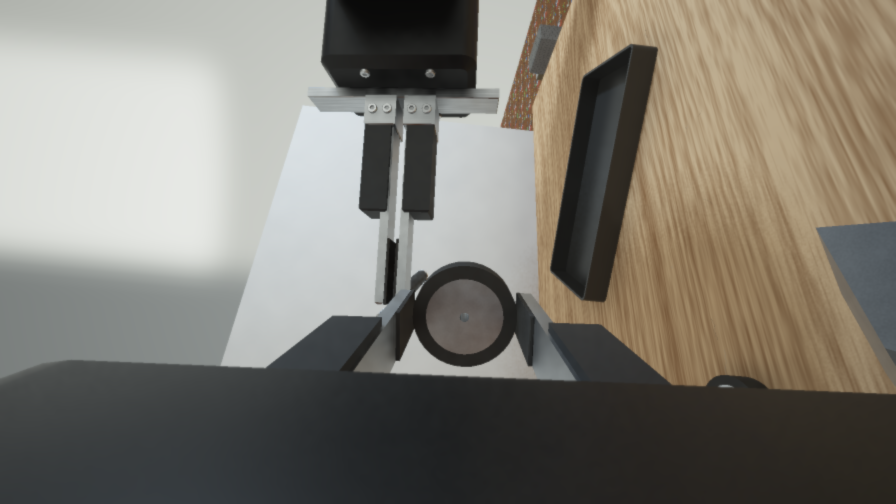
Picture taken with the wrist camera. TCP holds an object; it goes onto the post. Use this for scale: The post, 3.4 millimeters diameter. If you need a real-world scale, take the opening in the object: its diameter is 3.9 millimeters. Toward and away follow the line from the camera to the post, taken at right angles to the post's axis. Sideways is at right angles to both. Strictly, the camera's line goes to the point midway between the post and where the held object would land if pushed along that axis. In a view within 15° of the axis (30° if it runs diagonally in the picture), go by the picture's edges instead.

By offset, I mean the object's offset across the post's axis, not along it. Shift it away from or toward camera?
Away
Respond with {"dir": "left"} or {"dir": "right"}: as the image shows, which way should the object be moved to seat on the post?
{"dir": "left"}
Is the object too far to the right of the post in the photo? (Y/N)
Y
